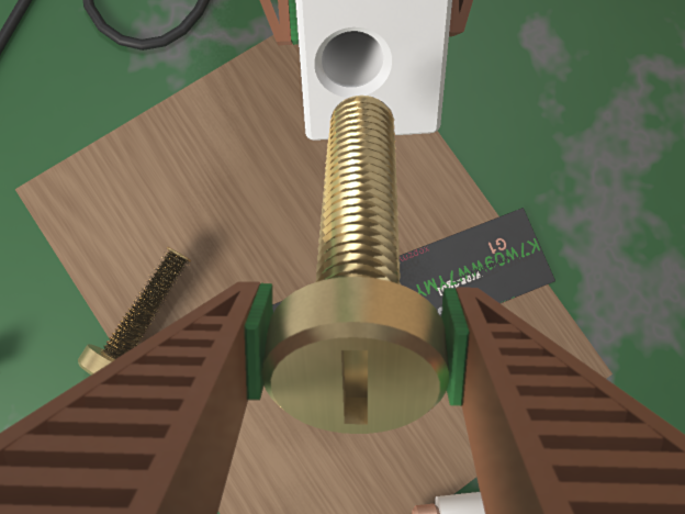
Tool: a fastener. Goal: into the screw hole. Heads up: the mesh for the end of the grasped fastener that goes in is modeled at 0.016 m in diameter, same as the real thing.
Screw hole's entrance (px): [353, 63]
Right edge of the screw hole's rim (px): [384, 58]
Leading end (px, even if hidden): [362, 121]
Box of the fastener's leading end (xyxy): [332, 96, 391, 145]
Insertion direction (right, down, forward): [-0.09, -0.69, 0.72]
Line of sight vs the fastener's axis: 34°
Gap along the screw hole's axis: 22.5 mm

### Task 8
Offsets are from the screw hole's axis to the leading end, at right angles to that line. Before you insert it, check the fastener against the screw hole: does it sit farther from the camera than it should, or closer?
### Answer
Farther
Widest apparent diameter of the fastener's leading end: 59 px
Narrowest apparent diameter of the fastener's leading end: 50 px
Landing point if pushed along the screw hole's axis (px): [354, 74]
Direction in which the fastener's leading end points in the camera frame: [0.02, -0.69, 0.72]

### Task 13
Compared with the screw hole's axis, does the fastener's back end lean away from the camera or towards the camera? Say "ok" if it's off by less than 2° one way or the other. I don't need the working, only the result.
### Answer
ok
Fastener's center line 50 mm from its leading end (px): [358, 270]

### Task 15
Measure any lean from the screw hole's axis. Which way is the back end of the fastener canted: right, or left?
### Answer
It's canted left.

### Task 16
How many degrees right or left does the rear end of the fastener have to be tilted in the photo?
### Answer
6° right.
